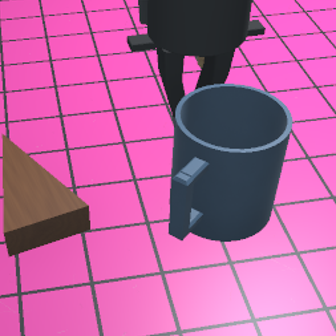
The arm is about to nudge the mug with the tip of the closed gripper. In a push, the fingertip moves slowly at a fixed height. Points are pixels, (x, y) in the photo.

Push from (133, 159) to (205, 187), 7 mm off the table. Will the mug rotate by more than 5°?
Yes.
